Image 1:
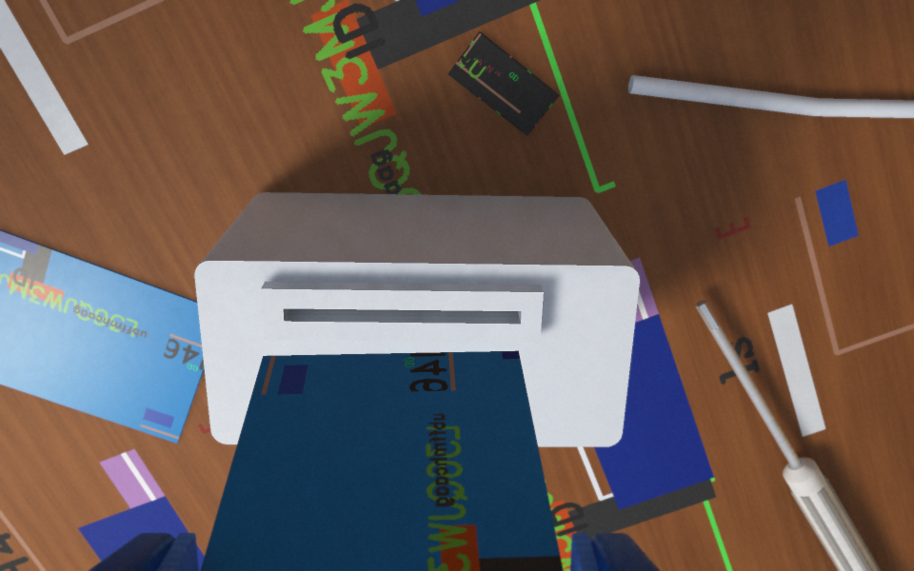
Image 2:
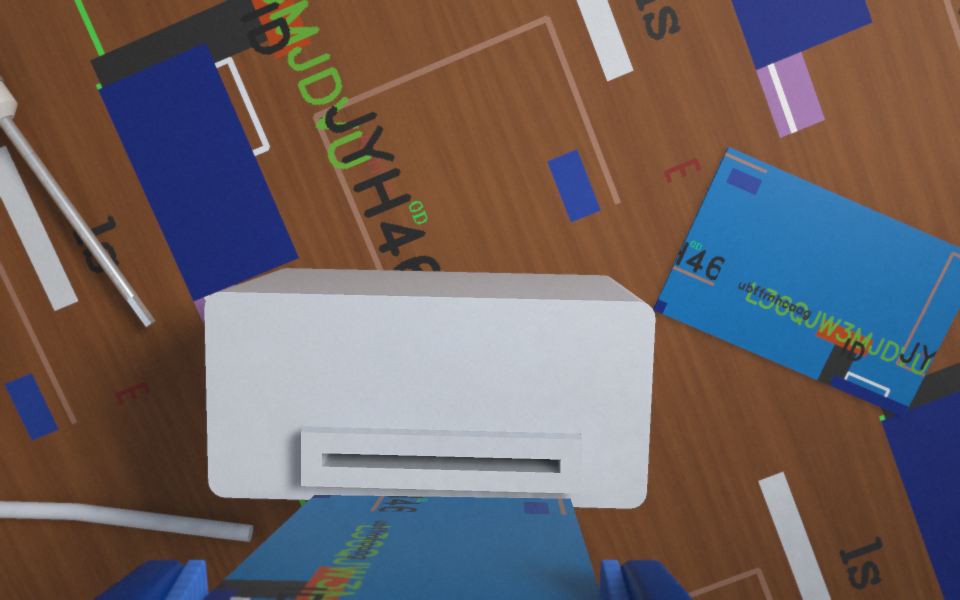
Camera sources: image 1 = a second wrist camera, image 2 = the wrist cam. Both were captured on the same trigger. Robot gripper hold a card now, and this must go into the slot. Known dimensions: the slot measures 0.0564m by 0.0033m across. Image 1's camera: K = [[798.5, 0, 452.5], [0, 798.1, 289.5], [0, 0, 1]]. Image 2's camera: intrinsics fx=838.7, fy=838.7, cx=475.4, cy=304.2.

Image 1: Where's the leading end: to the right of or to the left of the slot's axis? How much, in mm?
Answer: left, 1.6 mm

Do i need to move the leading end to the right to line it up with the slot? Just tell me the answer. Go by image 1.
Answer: yes

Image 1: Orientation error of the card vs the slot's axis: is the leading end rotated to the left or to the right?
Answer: left

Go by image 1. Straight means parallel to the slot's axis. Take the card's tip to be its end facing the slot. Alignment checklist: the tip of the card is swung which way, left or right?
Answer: left

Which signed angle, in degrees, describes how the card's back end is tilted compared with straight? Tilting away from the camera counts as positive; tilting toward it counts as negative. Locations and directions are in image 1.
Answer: +8°

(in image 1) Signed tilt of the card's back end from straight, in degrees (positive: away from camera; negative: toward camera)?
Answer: +8°

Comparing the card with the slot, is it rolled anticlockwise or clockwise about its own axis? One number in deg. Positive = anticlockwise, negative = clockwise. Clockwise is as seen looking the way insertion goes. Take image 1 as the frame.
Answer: +1

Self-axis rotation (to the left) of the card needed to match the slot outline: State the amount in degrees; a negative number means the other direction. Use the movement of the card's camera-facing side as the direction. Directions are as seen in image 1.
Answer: -1
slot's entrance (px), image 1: (402, 316)
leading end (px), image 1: (391, 354)
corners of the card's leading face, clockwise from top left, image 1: (269, 355), (512, 350), (511, 353), (270, 358)
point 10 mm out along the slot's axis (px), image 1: (401, 334)
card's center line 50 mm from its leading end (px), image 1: (383, 533)
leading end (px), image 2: (441, 498)
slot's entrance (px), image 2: (440, 463)
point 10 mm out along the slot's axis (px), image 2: (438, 477)
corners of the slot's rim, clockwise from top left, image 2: (321, 453), (560, 459), (560, 472), (321, 466)
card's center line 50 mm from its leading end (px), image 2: (414, 572)
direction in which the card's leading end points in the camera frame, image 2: [0.04, 0.01, 1.00]
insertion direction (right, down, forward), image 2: [0.02, -0.13, 0.99]
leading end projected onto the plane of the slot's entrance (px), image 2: (447, 465)
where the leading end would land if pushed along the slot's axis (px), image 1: (396, 314)

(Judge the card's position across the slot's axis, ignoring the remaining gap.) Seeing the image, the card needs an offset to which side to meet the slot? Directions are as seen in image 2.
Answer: The left

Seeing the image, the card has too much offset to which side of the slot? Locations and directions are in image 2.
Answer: The right
